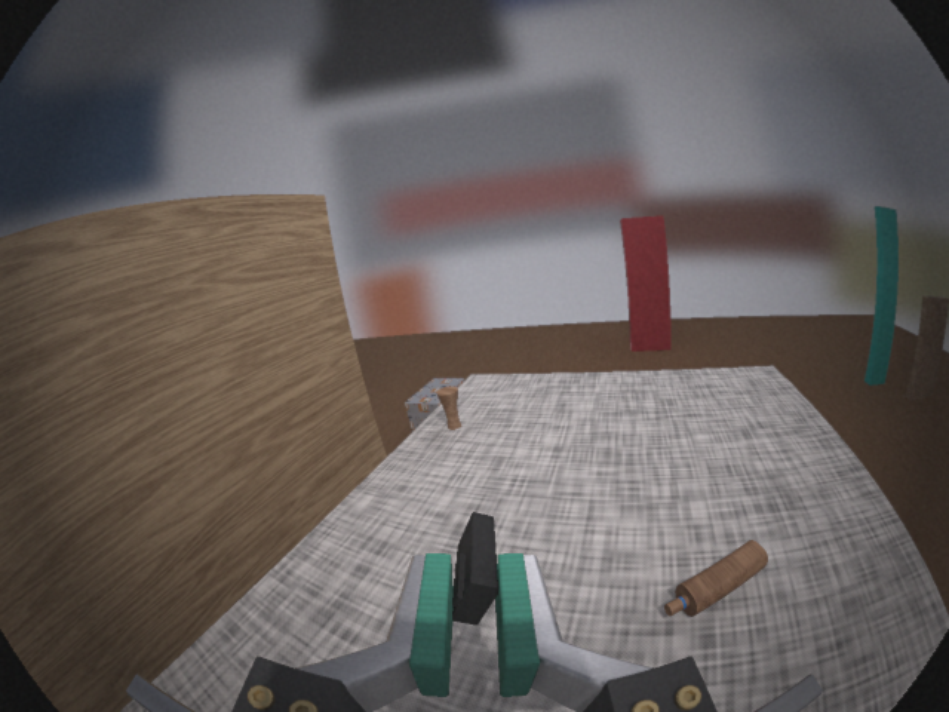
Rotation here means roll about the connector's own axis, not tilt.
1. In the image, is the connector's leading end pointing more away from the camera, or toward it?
Away
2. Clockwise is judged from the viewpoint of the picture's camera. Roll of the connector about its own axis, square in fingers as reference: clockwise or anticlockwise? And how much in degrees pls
18° clockwise
